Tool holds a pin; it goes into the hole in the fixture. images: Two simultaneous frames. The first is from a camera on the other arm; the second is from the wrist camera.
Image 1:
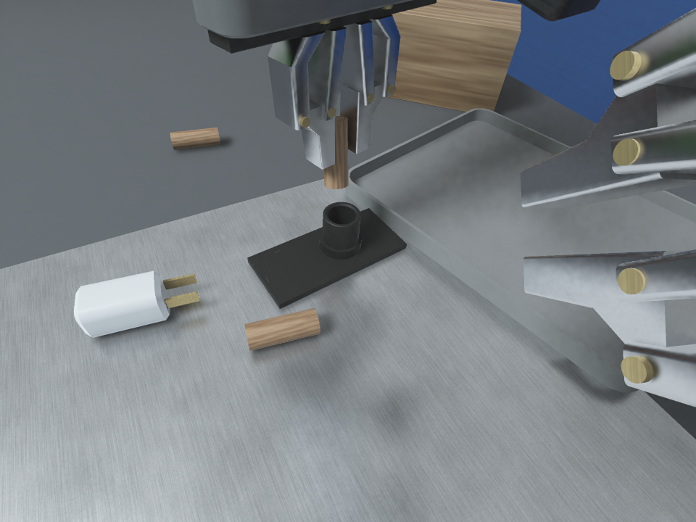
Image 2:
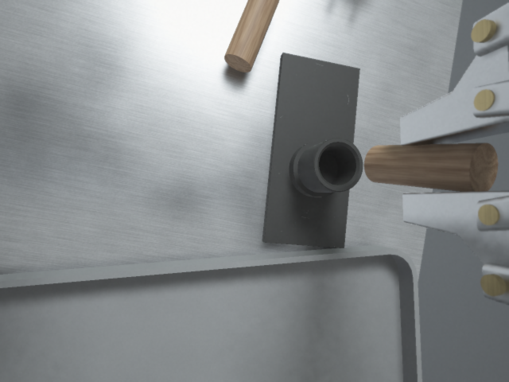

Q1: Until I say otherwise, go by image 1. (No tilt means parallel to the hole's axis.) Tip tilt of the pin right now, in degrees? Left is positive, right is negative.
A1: -4°

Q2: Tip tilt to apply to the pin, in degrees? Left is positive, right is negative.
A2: +4°

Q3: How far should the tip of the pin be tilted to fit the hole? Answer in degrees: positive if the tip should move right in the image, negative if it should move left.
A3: -4°

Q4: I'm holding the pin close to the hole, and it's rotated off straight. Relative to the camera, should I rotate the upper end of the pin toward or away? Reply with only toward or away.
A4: toward

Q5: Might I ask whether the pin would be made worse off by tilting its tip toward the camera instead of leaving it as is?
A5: Yes

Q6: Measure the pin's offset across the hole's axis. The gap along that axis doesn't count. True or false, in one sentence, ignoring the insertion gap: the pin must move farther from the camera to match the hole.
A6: False, it must not move farther from the camera.

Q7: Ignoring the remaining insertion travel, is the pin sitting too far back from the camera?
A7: Yes.

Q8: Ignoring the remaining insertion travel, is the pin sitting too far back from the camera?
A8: Yes.

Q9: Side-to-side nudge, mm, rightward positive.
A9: 4 mm
